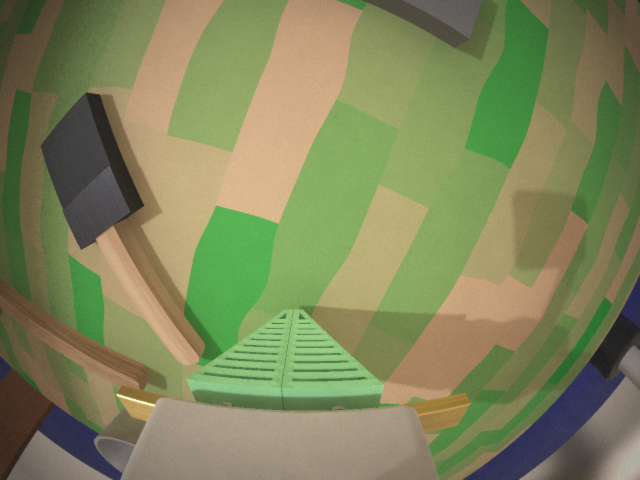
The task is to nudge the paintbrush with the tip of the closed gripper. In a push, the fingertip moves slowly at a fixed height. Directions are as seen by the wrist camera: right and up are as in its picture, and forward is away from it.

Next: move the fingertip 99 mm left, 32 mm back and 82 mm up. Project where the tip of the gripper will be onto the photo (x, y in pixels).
[101, 161]

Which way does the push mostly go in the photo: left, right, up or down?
left

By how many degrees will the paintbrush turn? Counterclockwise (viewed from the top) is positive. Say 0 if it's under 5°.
19

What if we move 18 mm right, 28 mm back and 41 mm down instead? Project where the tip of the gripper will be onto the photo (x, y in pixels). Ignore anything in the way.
[329, 417]
